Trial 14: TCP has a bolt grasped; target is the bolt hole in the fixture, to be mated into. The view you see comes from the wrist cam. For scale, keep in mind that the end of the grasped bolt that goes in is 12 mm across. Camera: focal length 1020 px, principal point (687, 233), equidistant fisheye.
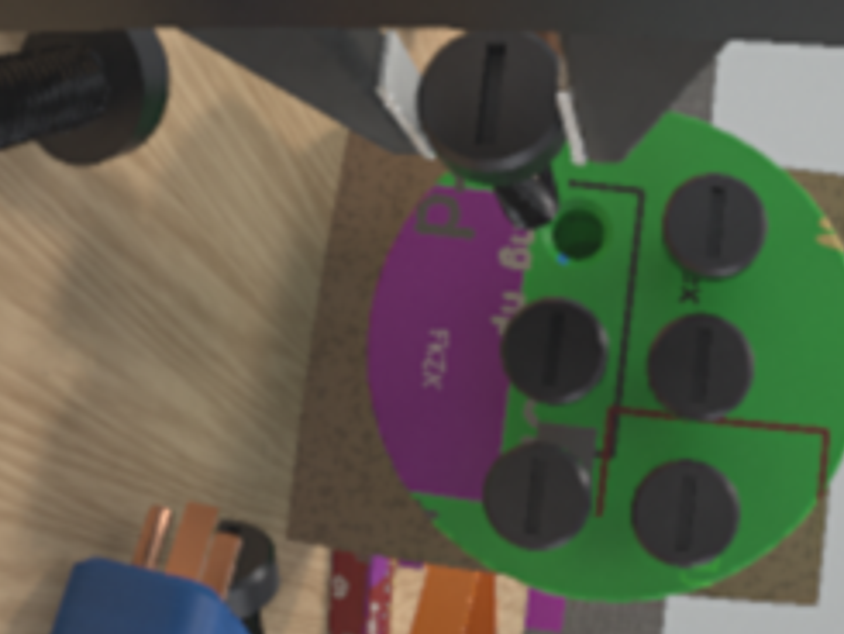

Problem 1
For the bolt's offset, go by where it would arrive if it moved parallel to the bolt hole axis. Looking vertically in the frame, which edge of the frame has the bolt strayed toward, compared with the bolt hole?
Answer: The bottom edge
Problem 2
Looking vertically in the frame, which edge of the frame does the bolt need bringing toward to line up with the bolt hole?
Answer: The top edge
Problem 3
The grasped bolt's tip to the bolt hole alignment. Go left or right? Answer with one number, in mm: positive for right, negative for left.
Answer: 7
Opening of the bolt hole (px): (577, 232)
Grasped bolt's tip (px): (531, 203)
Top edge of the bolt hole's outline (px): (578, 206)
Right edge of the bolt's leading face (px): (559, 203)
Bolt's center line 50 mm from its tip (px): (501, 122)
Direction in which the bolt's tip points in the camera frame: [-0.05, 0.22, 0.97]
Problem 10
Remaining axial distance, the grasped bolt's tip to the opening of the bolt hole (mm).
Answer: Can't tell exactly from nearly end-on: probably 14 to 39 mm. A look from the side would settle it.
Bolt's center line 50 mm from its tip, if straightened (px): (501, 122)
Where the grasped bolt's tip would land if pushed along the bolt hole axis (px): (546, 241)
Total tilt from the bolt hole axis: 0°
